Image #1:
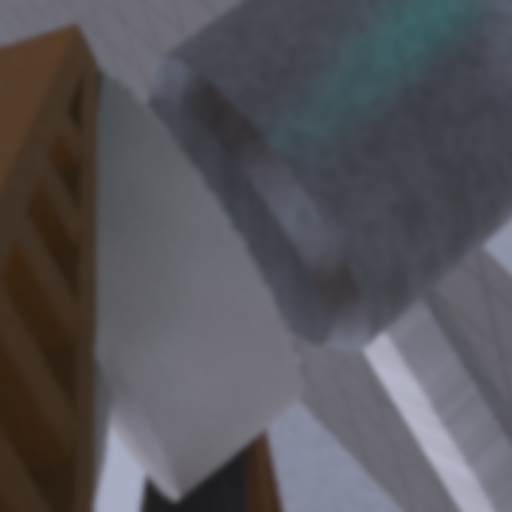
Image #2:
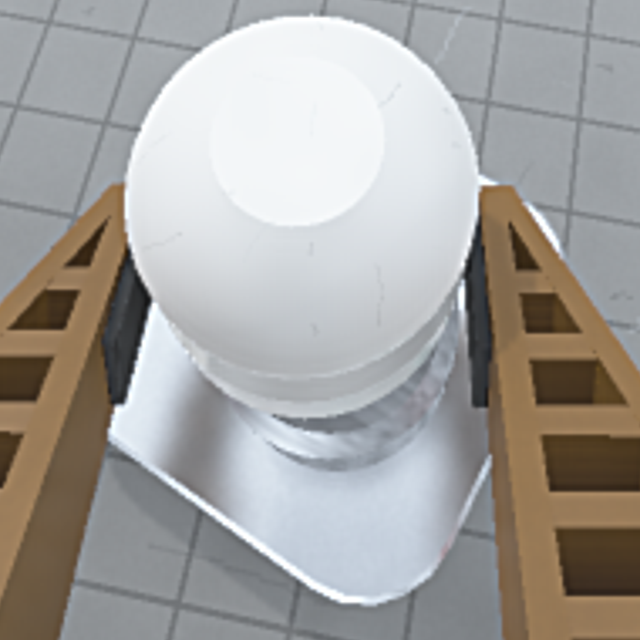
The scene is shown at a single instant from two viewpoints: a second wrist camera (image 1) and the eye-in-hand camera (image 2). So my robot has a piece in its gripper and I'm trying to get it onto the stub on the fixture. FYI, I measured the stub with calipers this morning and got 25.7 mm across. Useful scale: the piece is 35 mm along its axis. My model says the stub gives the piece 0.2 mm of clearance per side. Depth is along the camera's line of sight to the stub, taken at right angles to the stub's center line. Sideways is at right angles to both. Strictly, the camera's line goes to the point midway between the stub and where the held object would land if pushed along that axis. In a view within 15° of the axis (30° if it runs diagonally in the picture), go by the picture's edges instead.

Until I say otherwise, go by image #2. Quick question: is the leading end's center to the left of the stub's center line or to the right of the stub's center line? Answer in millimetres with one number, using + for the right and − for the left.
-2

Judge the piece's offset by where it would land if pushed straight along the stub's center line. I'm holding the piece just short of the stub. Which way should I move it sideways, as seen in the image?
Right.

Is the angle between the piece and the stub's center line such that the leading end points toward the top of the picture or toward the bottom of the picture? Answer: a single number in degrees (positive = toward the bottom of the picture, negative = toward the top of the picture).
1

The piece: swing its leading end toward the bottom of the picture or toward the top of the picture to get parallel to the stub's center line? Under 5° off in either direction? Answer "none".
none

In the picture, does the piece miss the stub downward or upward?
It misses upward in the picture.

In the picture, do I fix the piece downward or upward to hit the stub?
Fix it downward in the picture.
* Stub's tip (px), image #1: x=233, y=219
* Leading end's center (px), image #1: x=186, y=228
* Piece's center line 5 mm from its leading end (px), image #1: x=132, y=267
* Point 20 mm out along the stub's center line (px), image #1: x=5, y=397
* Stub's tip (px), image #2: x=333, y=313
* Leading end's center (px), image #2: x=313, y=255
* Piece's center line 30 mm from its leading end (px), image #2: x=300, y=160
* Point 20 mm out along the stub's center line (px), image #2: x=323, y=271
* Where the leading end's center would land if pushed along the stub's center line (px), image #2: x=314, y=260
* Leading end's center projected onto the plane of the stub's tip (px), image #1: x=208, y=211

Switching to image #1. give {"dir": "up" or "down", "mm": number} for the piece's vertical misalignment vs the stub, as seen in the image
{"dir": "up", "mm": 2}

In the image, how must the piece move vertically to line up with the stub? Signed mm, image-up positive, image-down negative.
-2 mm
